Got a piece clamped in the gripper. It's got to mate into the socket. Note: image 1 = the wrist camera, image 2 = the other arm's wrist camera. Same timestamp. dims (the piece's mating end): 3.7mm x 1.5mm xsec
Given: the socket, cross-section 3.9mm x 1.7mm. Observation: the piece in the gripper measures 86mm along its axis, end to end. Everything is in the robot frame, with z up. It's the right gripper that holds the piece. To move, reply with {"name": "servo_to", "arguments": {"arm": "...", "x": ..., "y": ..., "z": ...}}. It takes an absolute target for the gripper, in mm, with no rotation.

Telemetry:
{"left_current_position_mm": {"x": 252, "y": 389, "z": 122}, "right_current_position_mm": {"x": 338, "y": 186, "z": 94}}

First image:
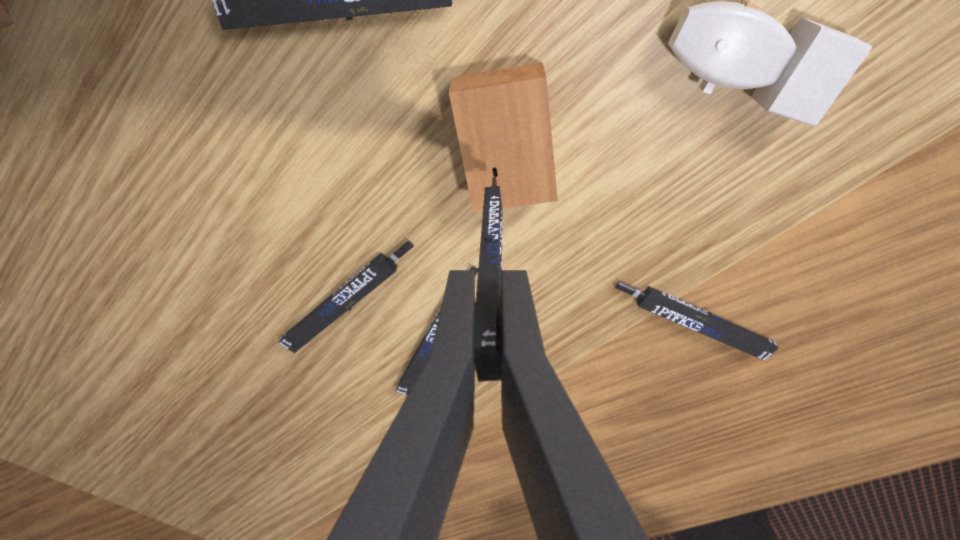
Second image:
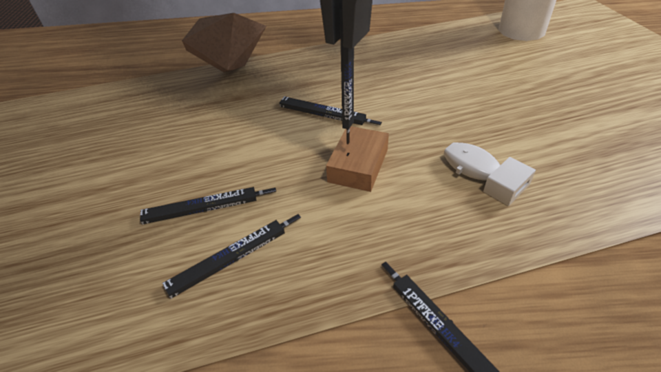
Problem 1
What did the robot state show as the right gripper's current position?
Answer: {"x": 338, "y": 186, "z": 94}
